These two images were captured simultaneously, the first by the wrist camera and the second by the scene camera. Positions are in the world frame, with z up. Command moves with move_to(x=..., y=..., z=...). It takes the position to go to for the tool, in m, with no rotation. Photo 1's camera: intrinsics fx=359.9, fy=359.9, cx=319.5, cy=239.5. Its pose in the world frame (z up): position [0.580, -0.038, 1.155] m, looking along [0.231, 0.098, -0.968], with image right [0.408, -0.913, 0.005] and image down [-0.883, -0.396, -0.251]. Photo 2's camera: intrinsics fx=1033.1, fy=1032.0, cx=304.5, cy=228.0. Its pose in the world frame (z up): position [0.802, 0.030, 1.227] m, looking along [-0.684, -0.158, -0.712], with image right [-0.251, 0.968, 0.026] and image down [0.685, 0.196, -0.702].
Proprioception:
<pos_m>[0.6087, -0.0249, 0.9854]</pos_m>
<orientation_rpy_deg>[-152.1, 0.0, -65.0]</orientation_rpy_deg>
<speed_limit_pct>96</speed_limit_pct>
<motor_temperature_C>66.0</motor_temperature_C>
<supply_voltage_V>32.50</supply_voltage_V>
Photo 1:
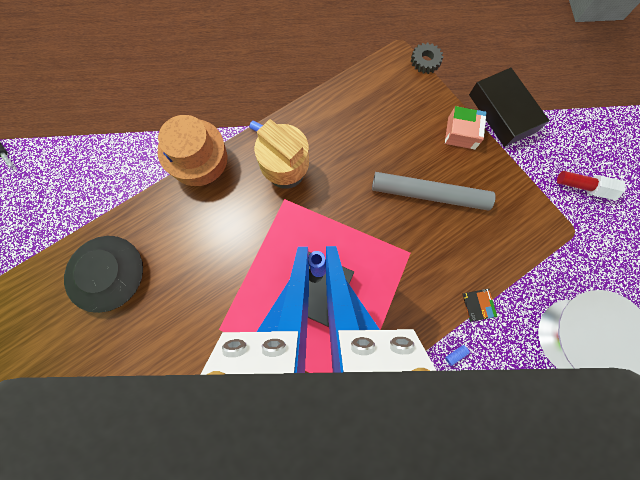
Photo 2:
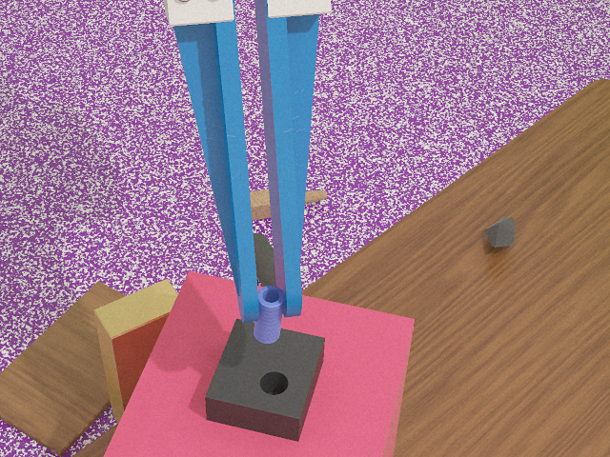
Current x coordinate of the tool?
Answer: 0.6087 m
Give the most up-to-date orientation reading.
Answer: [-152.1, 0.0, -65.0]
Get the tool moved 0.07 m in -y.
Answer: move_to(x=0.6087, y=-0.0949, z=0.9854)
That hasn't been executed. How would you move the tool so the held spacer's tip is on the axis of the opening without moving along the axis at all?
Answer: move_to(x=0.6089, y=-0.0224, z=0.9854)
